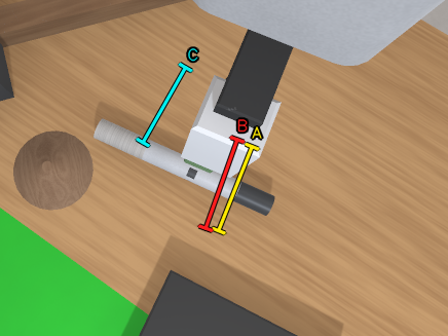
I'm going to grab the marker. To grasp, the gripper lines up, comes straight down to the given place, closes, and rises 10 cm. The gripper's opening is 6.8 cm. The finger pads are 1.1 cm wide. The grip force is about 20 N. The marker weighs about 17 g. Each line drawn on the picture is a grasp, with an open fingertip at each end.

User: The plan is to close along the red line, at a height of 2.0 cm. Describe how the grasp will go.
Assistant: The fingers miss it, and close on air.
